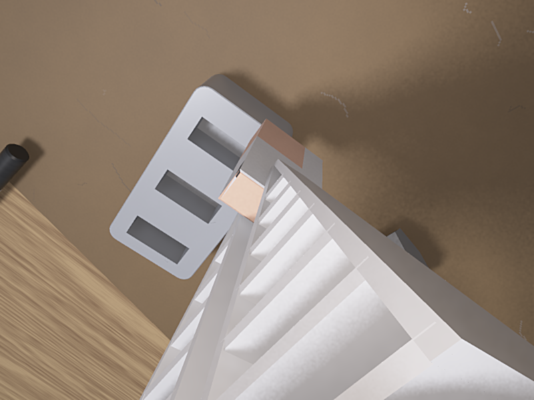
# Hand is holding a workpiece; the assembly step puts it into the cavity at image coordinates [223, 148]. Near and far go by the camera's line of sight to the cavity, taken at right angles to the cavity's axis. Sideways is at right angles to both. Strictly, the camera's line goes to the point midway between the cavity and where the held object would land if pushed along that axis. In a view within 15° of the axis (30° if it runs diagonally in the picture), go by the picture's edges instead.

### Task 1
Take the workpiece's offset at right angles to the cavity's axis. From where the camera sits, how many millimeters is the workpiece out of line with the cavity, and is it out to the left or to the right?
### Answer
20 mm, to the right

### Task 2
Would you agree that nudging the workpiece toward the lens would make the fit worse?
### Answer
Yes
